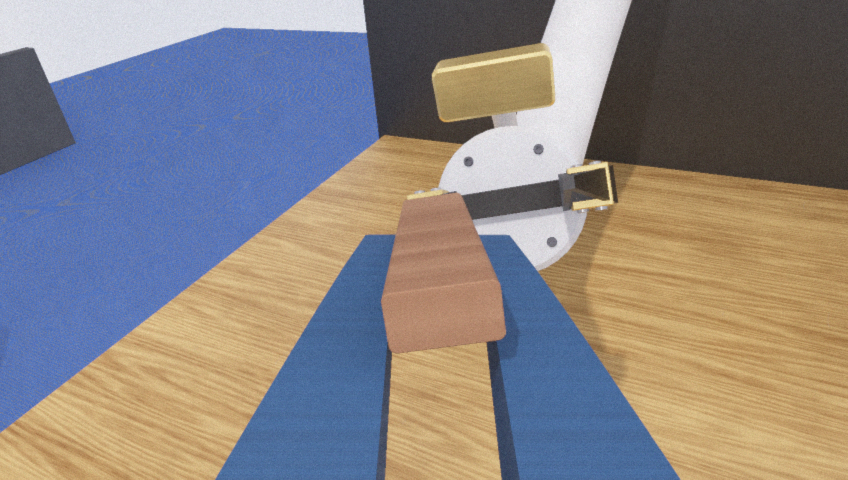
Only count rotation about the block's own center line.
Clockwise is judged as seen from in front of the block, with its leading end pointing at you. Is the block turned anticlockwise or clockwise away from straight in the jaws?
clockwise
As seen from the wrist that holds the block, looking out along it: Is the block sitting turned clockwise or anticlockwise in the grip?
anticlockwise
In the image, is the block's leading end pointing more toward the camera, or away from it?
away
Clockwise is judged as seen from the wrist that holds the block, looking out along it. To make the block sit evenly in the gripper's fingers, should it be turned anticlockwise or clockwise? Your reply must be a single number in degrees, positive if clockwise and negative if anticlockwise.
8
